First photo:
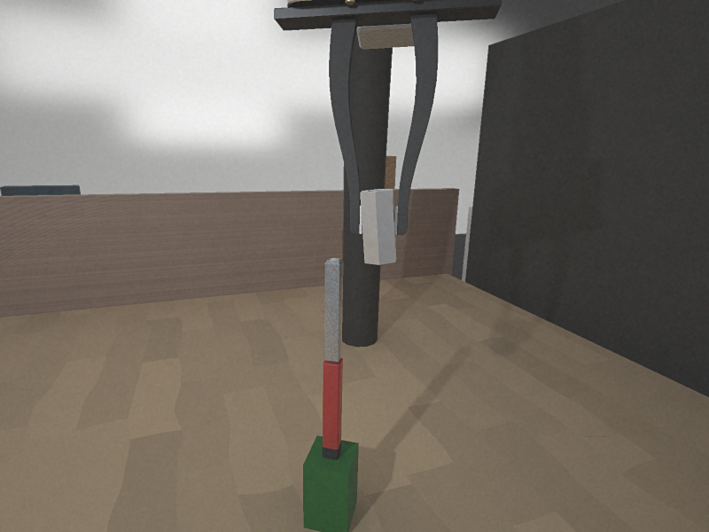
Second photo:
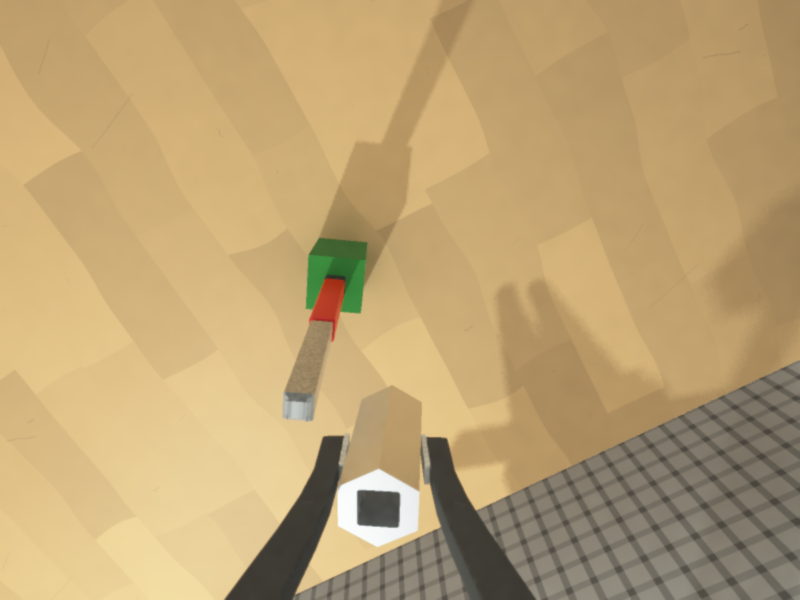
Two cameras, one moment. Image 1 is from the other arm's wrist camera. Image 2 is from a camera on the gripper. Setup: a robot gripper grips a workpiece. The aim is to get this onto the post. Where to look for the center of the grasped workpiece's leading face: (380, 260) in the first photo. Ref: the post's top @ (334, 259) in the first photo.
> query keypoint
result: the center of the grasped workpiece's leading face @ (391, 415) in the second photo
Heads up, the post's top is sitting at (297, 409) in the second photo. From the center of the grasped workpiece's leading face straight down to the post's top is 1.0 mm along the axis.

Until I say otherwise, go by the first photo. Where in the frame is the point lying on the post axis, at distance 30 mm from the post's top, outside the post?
(334, 210)
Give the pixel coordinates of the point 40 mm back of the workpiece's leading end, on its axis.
(376, 193)
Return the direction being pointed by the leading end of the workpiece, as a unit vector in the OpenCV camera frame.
[0.08, 0.97, 0.24]
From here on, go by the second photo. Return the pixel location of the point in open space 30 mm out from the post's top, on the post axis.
(278, 471)
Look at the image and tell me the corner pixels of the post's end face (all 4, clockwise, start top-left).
(284, 397), (310, 399), (309, 422), (283, 420)
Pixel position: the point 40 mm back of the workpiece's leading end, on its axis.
(378, 504)
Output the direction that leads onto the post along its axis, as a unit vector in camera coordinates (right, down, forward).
[-0.04, -0.31, 0.95]
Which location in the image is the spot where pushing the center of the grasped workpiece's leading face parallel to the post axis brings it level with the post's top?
(391, 414)
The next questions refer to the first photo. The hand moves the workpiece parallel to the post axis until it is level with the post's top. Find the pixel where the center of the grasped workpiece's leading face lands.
(380, 262)
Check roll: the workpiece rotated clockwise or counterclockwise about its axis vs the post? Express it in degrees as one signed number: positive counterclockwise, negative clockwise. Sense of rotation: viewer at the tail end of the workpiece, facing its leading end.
4
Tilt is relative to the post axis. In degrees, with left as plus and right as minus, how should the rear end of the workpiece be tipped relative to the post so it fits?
-5°
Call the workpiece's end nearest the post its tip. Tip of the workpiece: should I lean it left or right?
Left.
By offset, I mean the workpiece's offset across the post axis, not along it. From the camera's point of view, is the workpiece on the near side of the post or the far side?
The near side.
